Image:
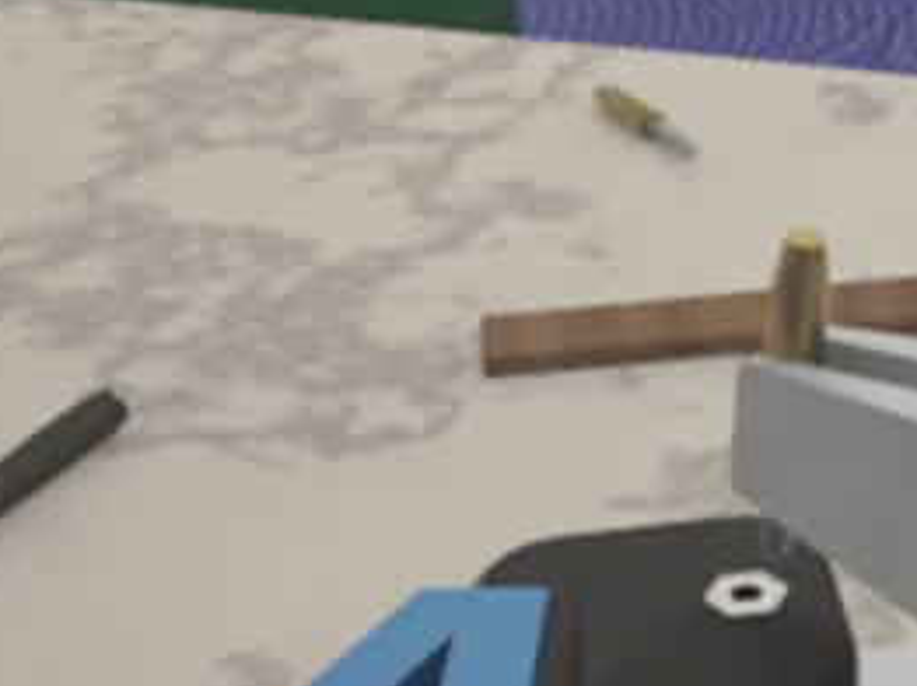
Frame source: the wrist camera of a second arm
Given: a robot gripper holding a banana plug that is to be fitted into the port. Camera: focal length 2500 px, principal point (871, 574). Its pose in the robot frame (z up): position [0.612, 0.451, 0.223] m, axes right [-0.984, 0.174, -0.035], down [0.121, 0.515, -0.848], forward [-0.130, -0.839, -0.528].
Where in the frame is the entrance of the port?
(746, 593)
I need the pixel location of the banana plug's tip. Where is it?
(774, 552)
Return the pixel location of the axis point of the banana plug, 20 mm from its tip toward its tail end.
(788, 416)
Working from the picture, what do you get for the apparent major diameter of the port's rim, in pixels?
36
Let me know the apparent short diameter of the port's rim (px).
19
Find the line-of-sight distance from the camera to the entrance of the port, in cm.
31.4 cm
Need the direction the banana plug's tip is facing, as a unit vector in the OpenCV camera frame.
[-0.10, 0.81, 0.58]
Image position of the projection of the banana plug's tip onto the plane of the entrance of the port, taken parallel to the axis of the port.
(777, 601)
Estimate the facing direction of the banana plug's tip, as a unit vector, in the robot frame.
[0.12, -0.09, -0.99]
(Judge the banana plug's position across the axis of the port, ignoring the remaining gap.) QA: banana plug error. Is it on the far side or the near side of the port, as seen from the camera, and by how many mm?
Near side, 2.4 mm
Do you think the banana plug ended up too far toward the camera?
Yes
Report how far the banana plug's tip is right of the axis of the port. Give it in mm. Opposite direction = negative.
+3.9
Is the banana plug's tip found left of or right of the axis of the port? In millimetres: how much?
3.9 mm right
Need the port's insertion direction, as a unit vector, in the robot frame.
[0.00, 0.00, -1.00]
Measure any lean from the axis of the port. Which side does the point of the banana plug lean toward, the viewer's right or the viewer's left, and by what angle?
The viewer's left, 8°
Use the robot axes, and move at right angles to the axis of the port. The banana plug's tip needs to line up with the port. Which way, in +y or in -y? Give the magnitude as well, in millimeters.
2.8 mm -y
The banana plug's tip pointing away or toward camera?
away
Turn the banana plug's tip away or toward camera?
toward
